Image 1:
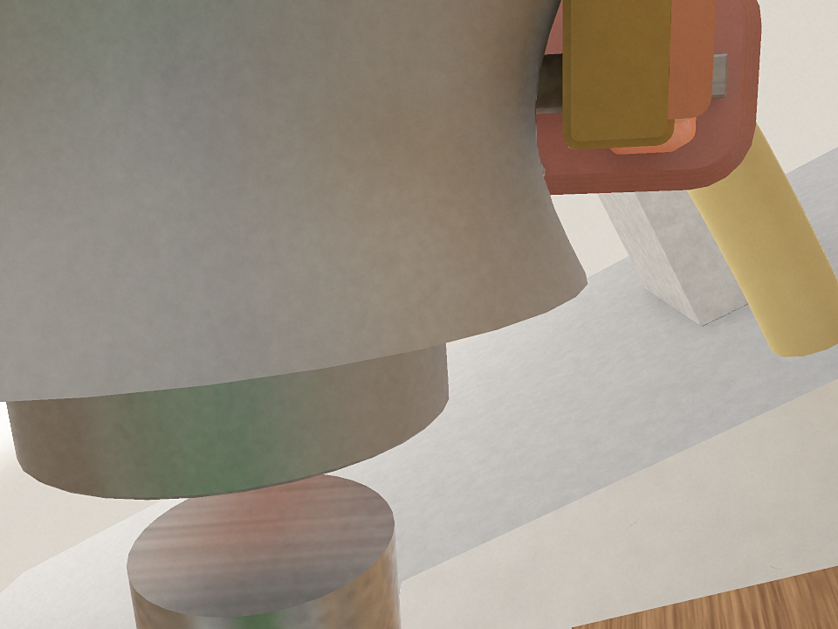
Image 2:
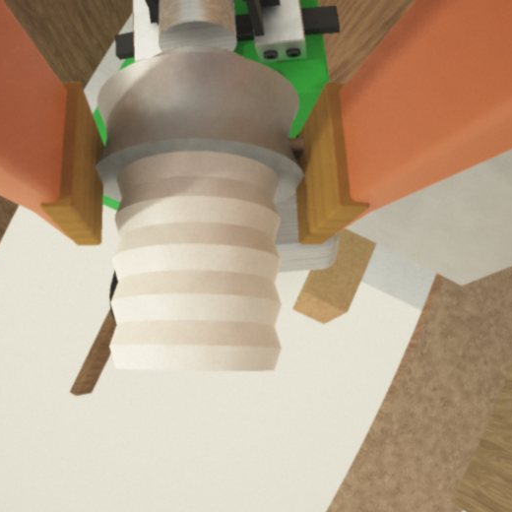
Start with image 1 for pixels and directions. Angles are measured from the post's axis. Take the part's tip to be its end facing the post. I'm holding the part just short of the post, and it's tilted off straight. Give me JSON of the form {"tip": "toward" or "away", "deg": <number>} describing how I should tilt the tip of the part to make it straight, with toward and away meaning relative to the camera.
{"tip": "away", "deg": 2}

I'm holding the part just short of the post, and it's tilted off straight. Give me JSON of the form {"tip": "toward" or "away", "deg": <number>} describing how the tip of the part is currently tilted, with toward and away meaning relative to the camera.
{"tip": "toward", "deg": 2}
